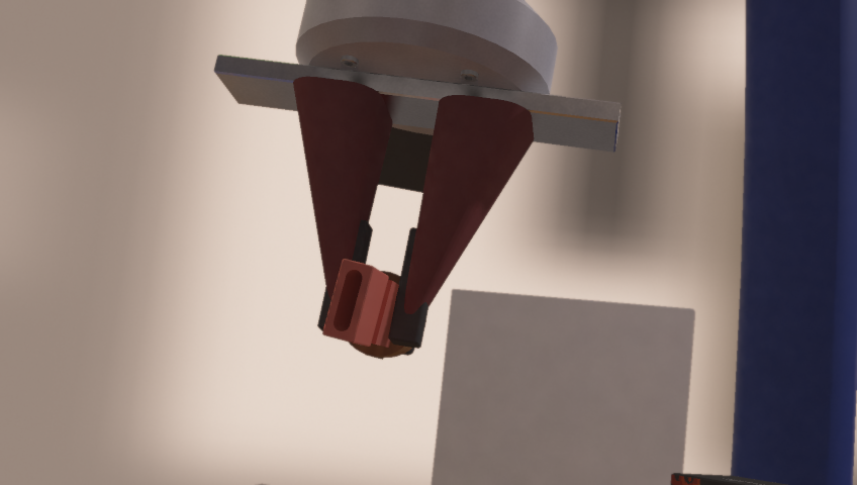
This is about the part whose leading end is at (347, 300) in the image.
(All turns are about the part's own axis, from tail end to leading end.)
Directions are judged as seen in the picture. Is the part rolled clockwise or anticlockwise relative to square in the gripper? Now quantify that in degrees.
5° clockwise
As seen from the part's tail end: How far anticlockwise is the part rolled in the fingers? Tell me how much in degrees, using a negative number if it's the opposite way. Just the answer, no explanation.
5
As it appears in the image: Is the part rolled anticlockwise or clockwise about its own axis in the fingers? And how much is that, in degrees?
5° clockwise
